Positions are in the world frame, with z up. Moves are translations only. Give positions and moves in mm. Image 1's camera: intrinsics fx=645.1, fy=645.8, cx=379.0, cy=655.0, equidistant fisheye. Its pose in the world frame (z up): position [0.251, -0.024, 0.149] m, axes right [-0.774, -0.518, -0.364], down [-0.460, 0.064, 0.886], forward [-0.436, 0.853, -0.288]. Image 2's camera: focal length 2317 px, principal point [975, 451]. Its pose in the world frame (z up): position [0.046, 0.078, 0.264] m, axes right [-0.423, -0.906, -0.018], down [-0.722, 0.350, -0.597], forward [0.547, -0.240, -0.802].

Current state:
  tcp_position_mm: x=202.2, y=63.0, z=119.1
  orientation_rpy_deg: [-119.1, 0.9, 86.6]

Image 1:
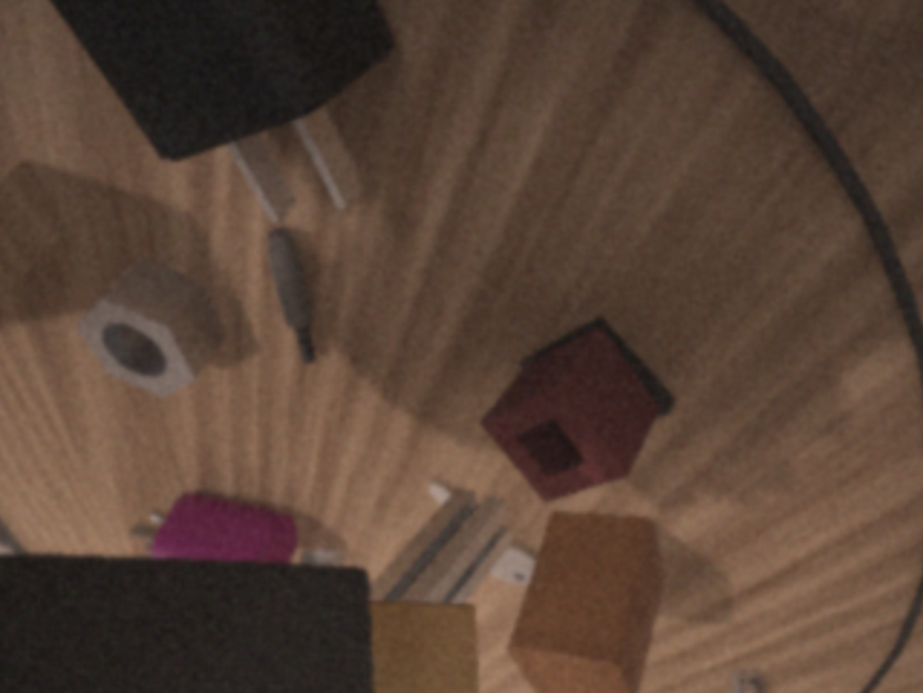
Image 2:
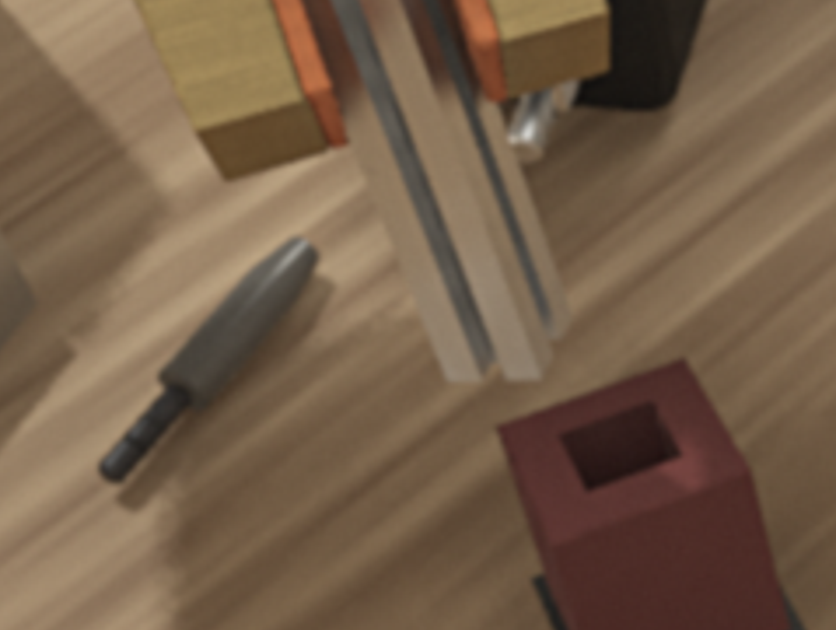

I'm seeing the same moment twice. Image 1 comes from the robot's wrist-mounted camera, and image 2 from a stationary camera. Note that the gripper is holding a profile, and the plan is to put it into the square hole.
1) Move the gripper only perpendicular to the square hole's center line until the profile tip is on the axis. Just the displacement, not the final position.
x=0.1, y=-7.8, z=0.0
